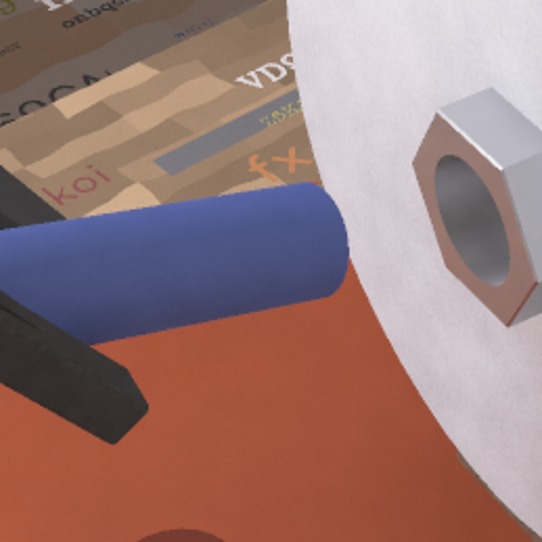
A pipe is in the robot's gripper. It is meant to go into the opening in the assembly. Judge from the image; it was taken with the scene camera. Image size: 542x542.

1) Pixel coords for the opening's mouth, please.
(471, 220)

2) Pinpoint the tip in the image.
(312, 240)

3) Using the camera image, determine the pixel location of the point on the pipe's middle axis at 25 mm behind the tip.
(176, 264)

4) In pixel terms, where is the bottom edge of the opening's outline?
(498, 285)

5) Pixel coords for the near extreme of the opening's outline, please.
(498, 210)

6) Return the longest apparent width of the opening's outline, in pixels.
140

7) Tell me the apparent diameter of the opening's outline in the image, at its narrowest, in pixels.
56

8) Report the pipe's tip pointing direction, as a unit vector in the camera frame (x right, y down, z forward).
[0.70, -0.19, 0.69]

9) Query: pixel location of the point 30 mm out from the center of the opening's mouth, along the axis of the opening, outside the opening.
(308, 289)

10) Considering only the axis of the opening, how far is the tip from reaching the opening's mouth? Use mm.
27 mm

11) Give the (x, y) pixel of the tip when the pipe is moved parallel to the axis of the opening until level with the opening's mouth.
(459, 179)

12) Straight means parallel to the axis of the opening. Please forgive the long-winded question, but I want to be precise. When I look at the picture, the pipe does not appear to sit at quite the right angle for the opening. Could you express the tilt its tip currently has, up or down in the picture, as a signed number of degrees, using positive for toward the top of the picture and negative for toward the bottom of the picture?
-10°

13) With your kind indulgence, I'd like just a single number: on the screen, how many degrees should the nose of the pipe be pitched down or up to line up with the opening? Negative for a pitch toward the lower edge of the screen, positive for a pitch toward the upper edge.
+10°

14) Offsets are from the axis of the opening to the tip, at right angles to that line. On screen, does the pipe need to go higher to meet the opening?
No

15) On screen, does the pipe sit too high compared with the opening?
Yes

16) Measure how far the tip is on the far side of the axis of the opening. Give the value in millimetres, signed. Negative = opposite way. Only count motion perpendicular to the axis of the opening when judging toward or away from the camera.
-2

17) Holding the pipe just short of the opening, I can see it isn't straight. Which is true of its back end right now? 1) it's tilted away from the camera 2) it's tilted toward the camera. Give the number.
2

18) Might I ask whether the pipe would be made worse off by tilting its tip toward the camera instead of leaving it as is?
No

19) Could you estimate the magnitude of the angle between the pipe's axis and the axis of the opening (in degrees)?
20
